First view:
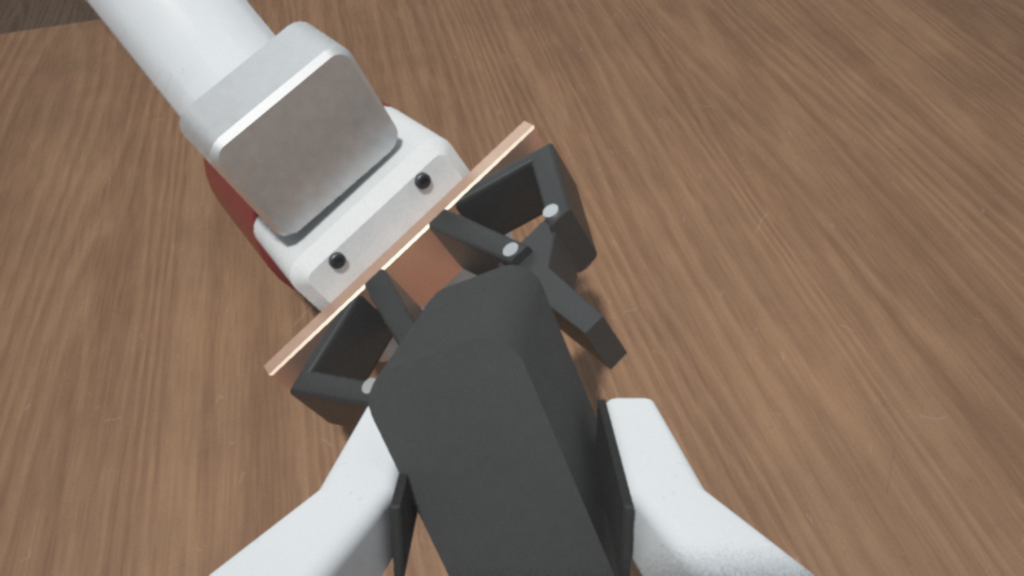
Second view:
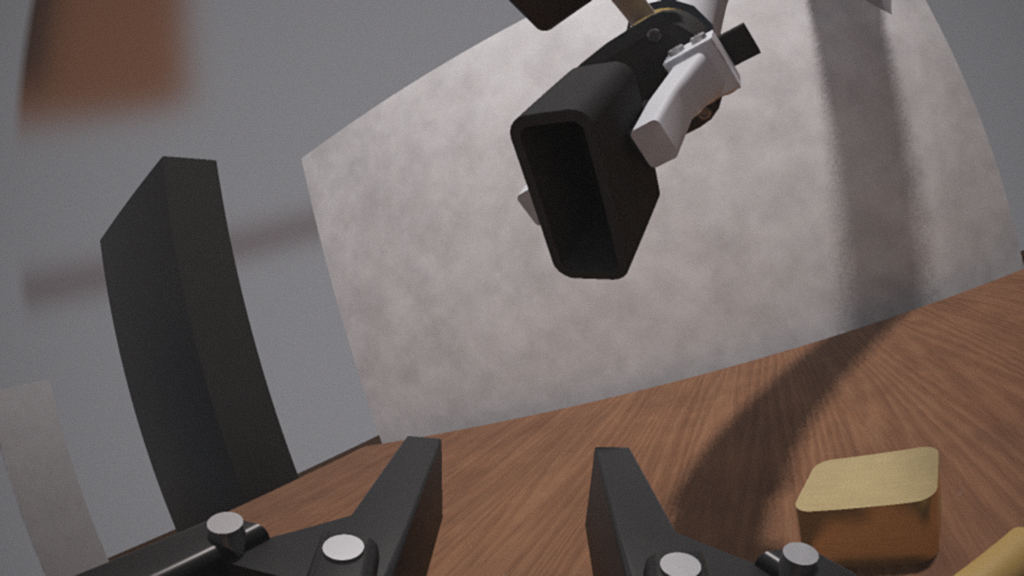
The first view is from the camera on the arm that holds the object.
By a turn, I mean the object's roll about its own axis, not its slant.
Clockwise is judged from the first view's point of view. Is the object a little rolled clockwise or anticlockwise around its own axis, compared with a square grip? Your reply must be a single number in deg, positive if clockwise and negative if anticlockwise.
-22
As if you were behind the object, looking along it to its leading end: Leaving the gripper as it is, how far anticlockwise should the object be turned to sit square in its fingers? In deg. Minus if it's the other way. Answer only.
-22
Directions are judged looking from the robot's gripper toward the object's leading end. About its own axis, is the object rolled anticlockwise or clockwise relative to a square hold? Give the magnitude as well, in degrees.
anticlockwise, 22°
